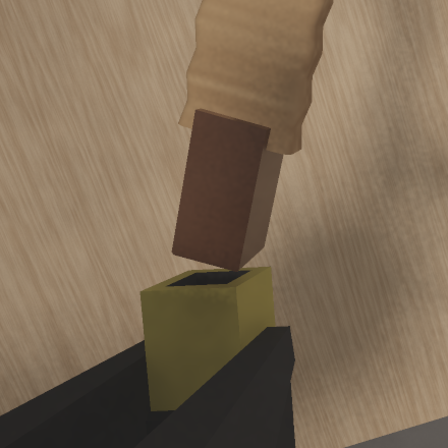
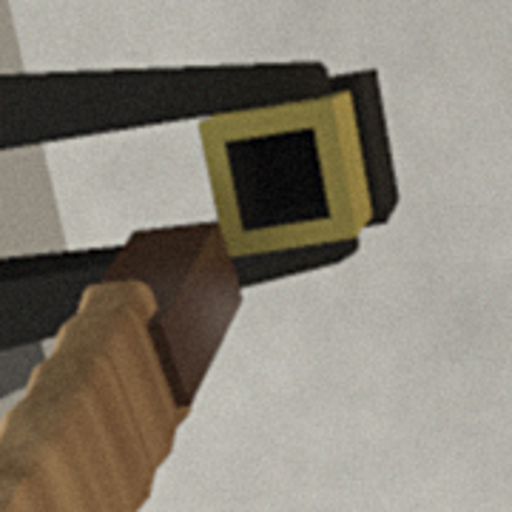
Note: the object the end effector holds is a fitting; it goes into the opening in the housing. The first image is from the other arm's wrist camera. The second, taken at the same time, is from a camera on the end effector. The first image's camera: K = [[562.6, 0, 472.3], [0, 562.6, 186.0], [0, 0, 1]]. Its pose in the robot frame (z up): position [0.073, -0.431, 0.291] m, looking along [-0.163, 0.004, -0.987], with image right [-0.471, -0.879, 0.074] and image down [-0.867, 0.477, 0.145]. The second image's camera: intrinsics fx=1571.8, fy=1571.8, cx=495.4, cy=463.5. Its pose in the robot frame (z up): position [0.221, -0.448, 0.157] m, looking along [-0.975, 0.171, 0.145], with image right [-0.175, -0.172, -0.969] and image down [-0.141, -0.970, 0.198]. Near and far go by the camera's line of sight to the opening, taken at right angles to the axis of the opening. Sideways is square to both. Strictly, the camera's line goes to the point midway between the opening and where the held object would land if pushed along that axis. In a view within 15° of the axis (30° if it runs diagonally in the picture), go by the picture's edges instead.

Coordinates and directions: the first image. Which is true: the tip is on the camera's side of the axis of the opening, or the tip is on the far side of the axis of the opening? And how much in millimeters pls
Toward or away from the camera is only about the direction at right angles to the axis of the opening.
camera's side, 11.8 mm

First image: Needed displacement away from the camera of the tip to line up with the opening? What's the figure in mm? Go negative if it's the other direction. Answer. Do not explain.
+11.8

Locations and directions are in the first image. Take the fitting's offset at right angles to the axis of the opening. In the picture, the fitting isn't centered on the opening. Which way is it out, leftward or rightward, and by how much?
Rightward, 1.6 mm

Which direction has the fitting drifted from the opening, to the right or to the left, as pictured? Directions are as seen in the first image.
It has drifted to the right.

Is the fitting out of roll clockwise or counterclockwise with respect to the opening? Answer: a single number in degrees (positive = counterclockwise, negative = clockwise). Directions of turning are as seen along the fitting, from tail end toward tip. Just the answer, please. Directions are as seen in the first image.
0

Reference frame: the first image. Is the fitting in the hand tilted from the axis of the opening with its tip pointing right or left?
left

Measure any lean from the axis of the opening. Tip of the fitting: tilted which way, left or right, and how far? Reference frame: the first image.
13° to the left

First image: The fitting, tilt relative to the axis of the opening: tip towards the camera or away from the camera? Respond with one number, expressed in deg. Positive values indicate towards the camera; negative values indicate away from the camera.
-17

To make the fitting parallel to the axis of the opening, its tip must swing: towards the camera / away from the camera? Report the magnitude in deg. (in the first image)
towards, 17 degrees
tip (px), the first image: (220, 252)
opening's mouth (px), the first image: (210, 277)
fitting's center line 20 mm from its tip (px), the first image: (244, 121)
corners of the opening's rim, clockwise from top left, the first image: (164, 286), (195, 272), (252, 270), (227, 283)
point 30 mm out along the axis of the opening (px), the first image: (195, 94)
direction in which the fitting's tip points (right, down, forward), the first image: [-0.28, 0.93, 0.23]
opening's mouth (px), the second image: (278, 180)
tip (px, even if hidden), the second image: (190, 262)
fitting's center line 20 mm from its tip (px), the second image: (132, 365)
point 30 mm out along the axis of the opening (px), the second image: (230, 215)
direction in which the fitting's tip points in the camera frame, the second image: [0.12, -0.59, 0.80]
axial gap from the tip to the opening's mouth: 5.9 mm
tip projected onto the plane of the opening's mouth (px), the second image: (200, 254)
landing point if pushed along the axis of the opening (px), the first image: (223, 291)

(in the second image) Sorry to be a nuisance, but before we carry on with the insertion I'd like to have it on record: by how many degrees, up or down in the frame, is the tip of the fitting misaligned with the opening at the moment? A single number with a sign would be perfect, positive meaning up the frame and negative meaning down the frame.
+20°
